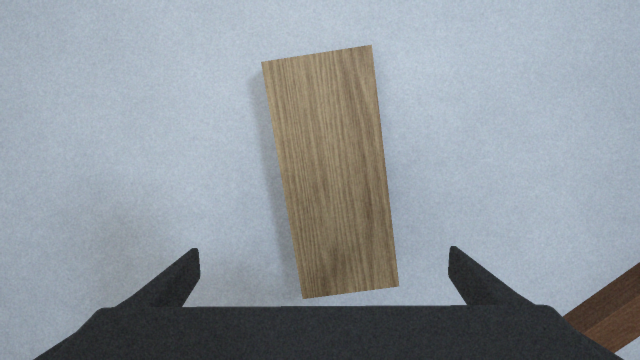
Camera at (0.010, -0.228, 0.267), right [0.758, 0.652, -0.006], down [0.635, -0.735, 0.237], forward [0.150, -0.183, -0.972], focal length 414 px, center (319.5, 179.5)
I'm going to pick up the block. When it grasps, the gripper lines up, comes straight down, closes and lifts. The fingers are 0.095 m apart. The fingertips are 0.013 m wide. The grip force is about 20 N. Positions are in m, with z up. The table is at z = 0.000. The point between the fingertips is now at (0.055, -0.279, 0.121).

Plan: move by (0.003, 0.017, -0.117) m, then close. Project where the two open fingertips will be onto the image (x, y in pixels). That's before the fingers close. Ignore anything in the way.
(270, 170) and (416, 168)

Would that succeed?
Yes
